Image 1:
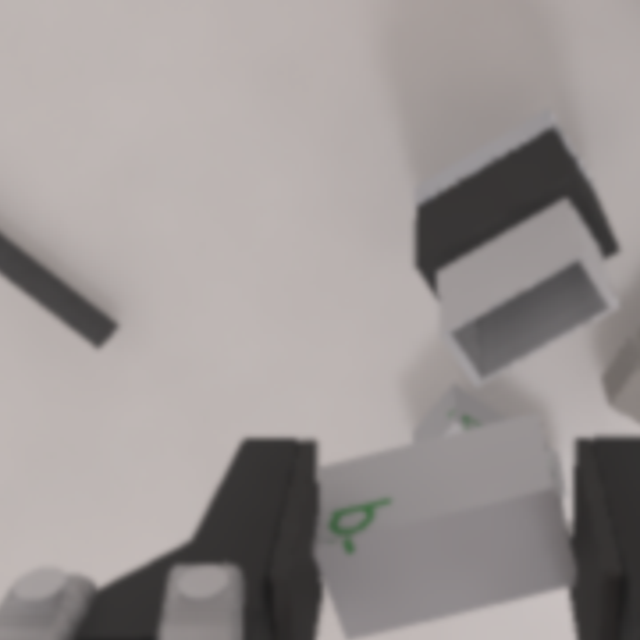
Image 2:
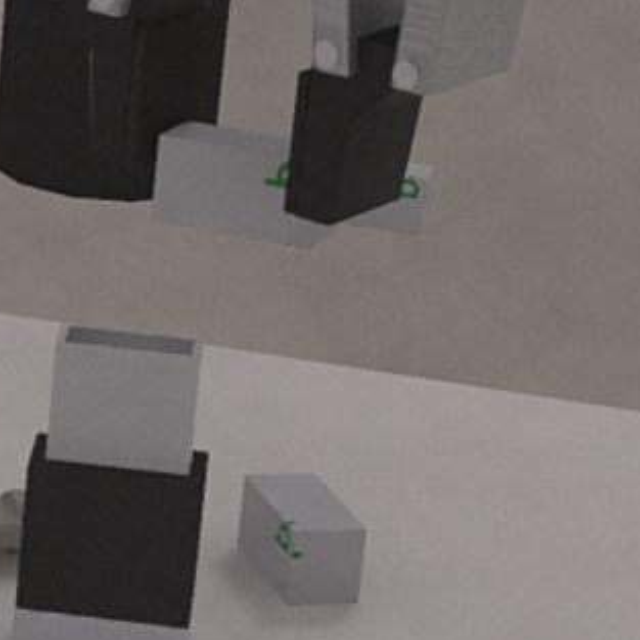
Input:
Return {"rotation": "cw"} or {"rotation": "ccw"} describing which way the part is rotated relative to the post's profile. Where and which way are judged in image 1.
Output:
{"rotation": "cw"}
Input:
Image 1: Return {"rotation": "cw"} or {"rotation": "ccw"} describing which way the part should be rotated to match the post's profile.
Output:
{"rotation": "ccw"}
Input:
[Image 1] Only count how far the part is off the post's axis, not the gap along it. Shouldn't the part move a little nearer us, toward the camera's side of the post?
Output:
Yes
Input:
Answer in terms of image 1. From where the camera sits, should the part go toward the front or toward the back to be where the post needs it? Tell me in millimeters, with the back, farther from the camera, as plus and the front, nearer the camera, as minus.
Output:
-10.7 mm
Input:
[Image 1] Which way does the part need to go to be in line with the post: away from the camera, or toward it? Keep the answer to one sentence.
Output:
It needs to go toward the camera.
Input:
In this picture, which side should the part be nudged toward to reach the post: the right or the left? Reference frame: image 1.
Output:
It should be nudged toward the right.
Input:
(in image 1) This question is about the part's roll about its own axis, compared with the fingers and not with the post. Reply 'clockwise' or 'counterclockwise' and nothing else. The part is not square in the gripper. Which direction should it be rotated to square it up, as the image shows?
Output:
clockwise
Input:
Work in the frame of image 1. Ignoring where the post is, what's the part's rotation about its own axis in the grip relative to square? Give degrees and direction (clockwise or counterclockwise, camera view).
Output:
14.3° counterclockwise
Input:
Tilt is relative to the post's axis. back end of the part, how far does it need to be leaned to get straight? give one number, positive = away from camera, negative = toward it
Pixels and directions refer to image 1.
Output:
-2.4°
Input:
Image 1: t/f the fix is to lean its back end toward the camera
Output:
true
